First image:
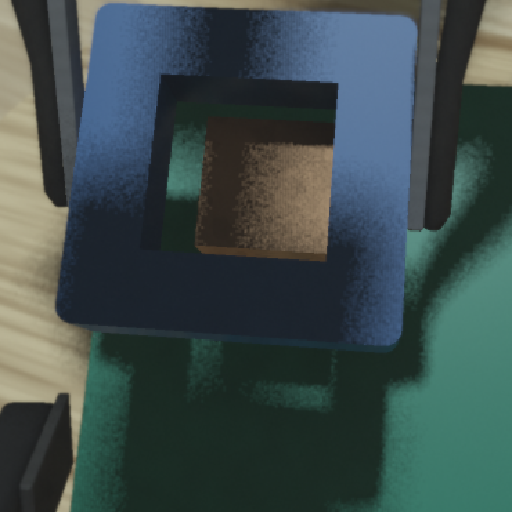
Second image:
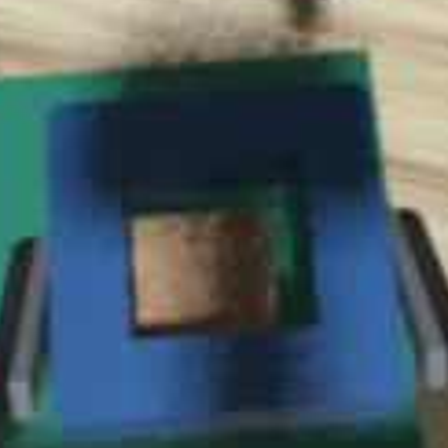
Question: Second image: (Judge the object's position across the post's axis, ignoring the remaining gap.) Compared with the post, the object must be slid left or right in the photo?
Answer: Left
